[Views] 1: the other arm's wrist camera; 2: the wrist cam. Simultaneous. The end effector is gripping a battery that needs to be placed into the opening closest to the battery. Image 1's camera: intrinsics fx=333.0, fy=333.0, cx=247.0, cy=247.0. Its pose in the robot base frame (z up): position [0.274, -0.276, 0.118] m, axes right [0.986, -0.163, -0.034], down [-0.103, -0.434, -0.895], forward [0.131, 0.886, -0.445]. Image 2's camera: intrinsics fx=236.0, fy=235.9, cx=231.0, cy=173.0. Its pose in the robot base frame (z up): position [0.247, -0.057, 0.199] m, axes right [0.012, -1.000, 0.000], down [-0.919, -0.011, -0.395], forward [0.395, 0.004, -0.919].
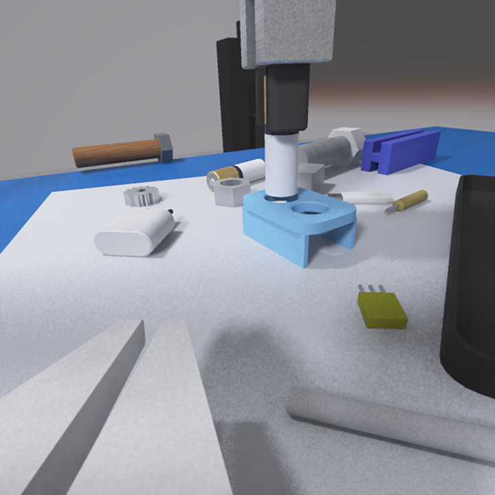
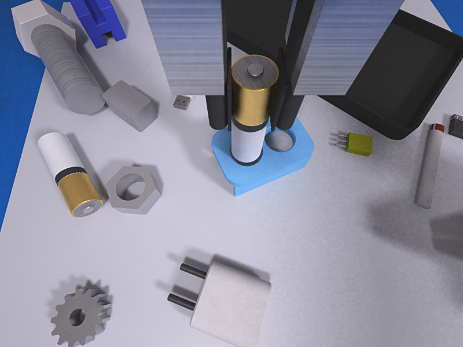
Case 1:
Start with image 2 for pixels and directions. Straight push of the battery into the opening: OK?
Yes. It's lined up and straight, so push it straight in.
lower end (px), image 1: (281, 192)
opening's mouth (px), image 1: (281, 196)
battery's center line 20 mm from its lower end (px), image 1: (281, 162)
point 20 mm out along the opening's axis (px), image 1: (281, 166)
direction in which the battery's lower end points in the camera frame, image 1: [0.04, 0.89, 0.45]
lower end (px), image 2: (246, 149)
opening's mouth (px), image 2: (246, 151)
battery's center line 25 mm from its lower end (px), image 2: (248, 129)
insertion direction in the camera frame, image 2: [0.00, 0.39, 0.92]
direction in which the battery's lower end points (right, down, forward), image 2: [0.00, 0.39, 0.92]
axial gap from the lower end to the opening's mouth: 2.9 mm
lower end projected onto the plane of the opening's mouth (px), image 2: (245, 151)
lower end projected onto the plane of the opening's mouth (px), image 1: (281, 196)
